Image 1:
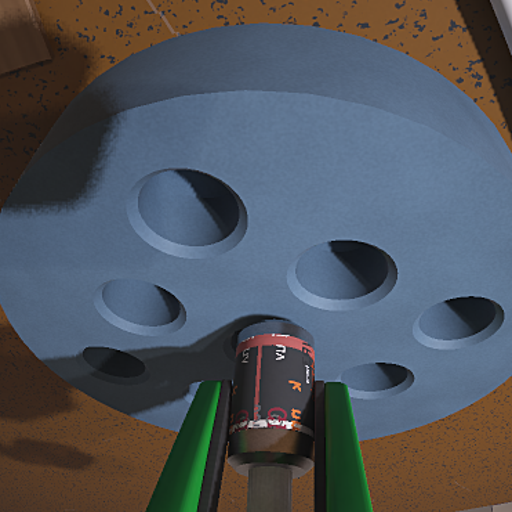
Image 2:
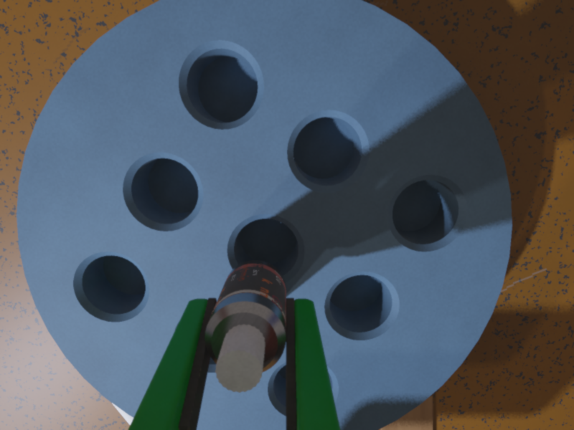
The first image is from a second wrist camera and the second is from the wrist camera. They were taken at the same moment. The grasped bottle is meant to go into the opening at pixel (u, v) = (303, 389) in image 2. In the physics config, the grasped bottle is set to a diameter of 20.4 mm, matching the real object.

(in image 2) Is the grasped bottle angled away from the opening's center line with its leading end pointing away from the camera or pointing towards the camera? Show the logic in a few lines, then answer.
If it were straight, the grasped bottle would be seen about 24° from end-on
It's seen about 22° from end-on
Its tail end leans 24 - 22 = 2° towards the camera, so its leading end points away from the camera
Answer: away

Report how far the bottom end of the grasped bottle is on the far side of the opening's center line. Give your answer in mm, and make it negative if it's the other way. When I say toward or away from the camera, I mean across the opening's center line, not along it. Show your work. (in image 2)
Image 2: leading end at (255, 287), opening at (303, 389)
Image 1: leading end at (276, 335), opening at (186, 217)
Let g be the gap along the axis, d the offset away from image 2's camera, and s the offset to the right in image 2
s ≈ -17.6 mm
In image 2 it looks -32.4 mm out along the axis: 0.6 g + 0.8 d + 0.07 s = -32.4
In image 1 it looks 24.4 mm out along the axis: 0.71 g - 0.66 d + 0.24 s = 24.4
Solving: g = 2.4 mm, d = -40.8 mm
Answer: -40.8

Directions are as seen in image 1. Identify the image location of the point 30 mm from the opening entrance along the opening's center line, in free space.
(157, 341)

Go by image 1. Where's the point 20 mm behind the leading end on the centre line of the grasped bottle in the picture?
(273, 405)

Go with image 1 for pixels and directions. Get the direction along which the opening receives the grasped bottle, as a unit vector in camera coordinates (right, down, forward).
[0.00, -0.78, 0.63]

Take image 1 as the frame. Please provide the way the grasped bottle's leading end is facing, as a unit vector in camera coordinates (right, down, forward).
[0.00, -0.80, 0.60]

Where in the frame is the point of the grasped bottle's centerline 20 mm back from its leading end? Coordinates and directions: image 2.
(250, 313)

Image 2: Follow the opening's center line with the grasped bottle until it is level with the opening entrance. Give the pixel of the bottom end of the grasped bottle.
(256, 284)

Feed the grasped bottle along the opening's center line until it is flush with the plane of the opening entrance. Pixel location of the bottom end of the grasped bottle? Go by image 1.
(276, 328)

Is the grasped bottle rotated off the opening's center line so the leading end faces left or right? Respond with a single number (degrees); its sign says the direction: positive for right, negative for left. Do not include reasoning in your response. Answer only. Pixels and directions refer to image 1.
0
